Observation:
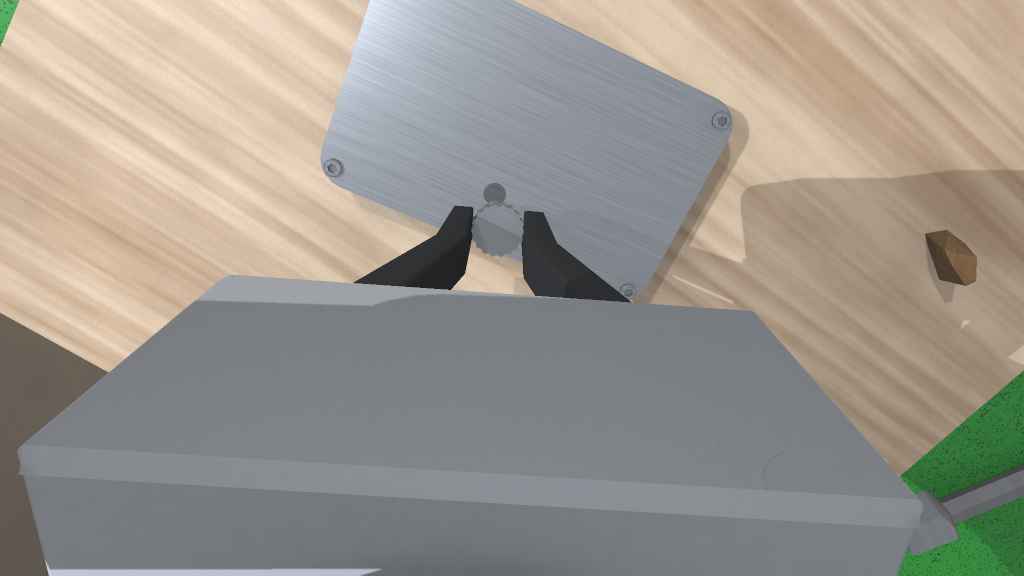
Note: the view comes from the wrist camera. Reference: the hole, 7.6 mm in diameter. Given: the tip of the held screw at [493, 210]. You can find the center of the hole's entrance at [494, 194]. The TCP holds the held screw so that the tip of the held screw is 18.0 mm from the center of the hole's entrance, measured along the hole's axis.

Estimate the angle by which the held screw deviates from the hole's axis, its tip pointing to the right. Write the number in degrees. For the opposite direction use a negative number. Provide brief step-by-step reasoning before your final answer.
Tip at [493, 210]
20 mm back along its center line: [496, 224]
If it were straight, that would be at [492, 228]
The difference has a component of 4.5 px to the right
At about 3.55 px/mm, that's 4.5 / 3.55 = 1.3 mm
Its rear end leans asin(1.3 / 20) = 4° that way, so its tip points to the left
Answer: -4

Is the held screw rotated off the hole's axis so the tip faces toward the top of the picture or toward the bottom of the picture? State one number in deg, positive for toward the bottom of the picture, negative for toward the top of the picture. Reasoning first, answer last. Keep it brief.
Tip at [493, 210]
20 mm back along its center line: [496, 224]
If it were straight, that would be at [492, 228]
The difference has a component of 4.0 px toward the top of the picture
At about 3.42 px/mm, that's 4.0 / 3.42 = 1.2 mm
Its rear end leans asin(1.2 / 20) = 3° that way, so its tip points toward the bottom of the picture
Answer: +3
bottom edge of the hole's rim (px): [494, 205]
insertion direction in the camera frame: [0.00, -0.37, 0.93]
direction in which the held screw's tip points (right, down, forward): [-0.07, -0.31, 0.95]
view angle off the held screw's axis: 11°
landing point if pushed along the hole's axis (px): [495, 196]
